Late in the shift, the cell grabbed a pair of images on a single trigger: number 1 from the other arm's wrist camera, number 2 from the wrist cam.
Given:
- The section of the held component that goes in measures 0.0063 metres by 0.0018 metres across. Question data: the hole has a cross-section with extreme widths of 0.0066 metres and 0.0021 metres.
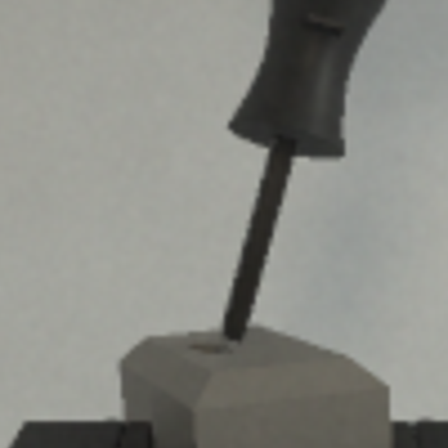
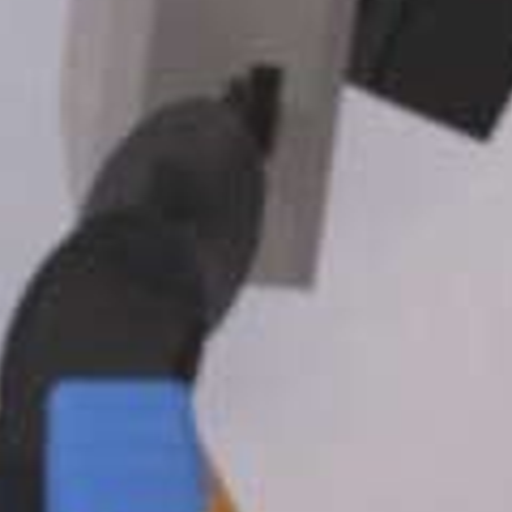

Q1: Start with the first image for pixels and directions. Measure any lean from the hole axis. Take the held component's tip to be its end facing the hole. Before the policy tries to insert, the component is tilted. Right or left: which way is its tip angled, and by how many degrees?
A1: Left, 19 degrees
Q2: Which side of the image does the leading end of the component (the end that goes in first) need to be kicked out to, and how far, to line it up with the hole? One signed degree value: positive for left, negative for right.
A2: -19°
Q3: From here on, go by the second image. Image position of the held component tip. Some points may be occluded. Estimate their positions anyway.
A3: [233, 115]
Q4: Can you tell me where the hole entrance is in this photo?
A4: [261, 114]
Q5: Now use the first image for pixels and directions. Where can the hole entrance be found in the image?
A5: [210, 347]
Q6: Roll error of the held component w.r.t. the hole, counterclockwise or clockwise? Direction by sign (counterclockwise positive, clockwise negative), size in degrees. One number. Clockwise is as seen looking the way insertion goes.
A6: -14
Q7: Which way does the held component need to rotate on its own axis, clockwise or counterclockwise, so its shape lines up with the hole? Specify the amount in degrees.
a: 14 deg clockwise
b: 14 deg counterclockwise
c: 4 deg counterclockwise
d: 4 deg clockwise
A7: b
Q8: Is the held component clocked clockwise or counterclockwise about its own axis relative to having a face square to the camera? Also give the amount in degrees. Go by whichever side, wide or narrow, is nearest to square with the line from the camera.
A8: Can't tell exactly from this view: somewhere between 5 deg clockwise and 23 deg counterclockwise. A closer look or another angle would help.
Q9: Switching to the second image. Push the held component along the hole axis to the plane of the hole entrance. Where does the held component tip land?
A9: [232, 111]
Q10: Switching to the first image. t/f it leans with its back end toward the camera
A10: false
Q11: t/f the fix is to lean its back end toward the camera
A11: true
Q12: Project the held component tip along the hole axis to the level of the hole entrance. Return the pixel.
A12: [231, 345]
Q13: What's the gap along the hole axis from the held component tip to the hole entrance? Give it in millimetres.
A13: 0.6 mm
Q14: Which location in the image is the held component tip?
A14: [230, 338]
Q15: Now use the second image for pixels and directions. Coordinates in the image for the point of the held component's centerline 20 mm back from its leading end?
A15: [151, 264]
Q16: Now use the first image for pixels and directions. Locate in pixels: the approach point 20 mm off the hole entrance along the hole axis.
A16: [192, 104]
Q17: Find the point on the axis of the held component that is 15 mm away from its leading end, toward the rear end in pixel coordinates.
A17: [278, 163]
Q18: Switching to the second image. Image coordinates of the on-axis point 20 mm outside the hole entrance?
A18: [309, 285]
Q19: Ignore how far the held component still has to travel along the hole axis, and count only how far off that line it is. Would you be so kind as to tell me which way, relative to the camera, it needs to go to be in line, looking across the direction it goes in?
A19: Away from the camera
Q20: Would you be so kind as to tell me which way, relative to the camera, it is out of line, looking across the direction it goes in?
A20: Toward the camera
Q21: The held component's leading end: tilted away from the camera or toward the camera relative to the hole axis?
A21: away
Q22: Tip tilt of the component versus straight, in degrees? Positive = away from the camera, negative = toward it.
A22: +7°
